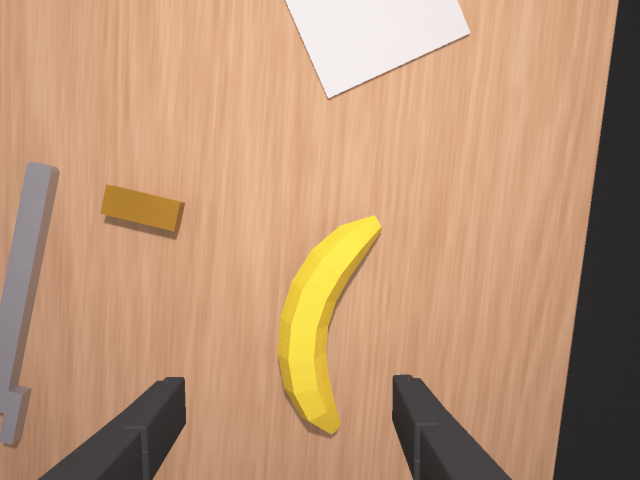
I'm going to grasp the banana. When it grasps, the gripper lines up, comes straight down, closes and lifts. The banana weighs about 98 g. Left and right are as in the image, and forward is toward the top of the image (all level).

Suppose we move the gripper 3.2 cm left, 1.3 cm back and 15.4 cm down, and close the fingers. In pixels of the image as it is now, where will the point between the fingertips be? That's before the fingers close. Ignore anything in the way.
[259, 318]

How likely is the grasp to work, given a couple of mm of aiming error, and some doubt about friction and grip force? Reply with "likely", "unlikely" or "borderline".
unlikely

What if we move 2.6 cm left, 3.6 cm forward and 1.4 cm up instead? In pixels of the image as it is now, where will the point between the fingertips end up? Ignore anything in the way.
[203, 309]

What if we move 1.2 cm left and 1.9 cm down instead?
[262, 377]
